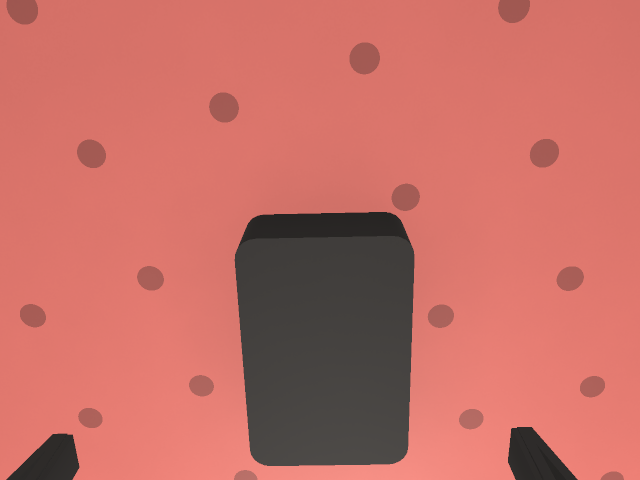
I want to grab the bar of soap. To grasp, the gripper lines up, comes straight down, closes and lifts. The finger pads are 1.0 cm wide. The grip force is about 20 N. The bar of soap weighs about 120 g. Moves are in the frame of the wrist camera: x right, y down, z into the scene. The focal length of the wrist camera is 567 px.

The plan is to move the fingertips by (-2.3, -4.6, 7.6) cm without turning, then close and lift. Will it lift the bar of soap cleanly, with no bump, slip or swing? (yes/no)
no
